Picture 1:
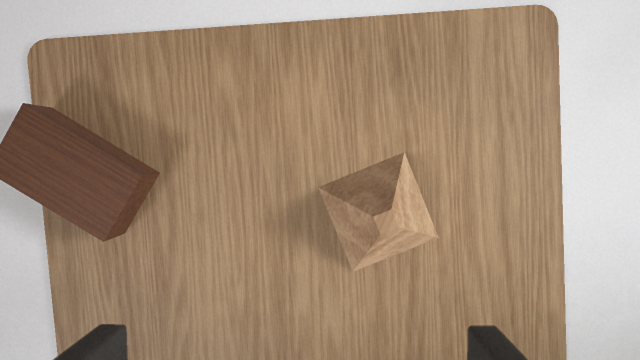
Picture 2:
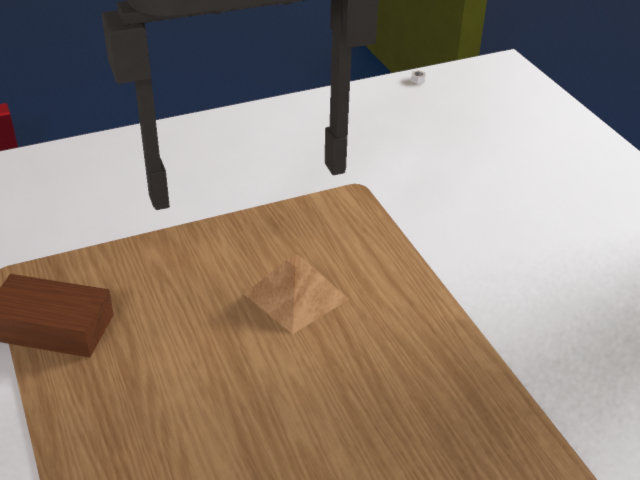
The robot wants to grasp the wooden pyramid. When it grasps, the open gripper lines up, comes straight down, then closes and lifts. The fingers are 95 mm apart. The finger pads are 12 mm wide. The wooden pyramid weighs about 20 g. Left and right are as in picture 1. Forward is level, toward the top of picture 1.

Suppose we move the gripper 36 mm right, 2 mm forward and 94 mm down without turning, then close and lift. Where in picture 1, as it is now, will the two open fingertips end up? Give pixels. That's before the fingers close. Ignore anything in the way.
[286, 259] and [479, 259]

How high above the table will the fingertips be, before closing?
23 mm

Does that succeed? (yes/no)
no

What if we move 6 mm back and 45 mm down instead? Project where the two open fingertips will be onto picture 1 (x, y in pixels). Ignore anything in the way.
[183, 310] and [429, 311]

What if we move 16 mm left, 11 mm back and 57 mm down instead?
[155, 310] and [383, 311]

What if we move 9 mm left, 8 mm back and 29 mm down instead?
[140, 332] and [412, 333]

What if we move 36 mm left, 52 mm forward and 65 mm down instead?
[113, 160] and [335, 159]
